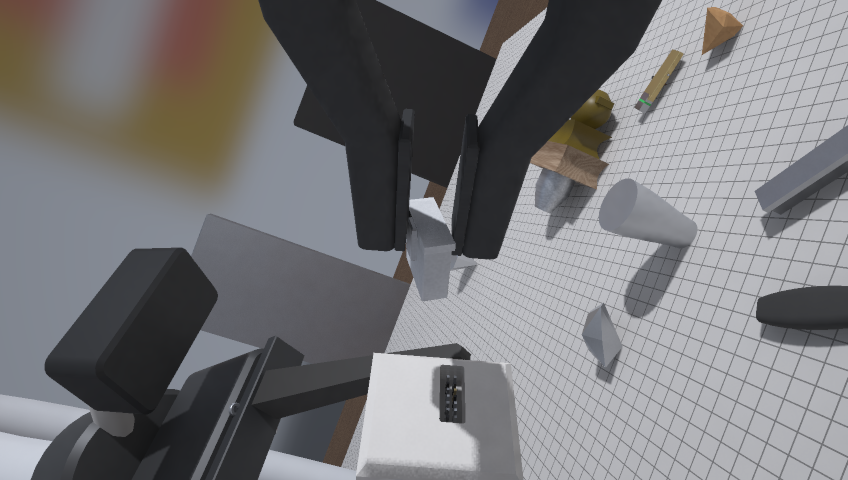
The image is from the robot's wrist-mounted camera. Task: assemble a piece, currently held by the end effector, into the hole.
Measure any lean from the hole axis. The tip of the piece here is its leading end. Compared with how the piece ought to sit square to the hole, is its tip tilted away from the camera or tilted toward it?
Toward it
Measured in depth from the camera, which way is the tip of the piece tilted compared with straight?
Toward the camera
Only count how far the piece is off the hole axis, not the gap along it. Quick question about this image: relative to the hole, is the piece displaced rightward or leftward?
It's displaced leftward.
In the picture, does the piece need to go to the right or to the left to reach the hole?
It needs to go to the right.
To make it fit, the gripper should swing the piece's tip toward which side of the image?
Left
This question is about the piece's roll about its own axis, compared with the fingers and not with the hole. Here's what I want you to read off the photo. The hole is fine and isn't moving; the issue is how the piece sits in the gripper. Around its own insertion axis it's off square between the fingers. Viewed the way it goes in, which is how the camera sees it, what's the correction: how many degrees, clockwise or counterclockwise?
17 degrees clockwise
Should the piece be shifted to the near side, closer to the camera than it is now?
Yes
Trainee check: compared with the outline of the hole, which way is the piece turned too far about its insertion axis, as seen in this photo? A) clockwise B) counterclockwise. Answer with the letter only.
B
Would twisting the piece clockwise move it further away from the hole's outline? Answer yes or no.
No
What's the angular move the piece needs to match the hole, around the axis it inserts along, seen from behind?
17 degrees clockwise
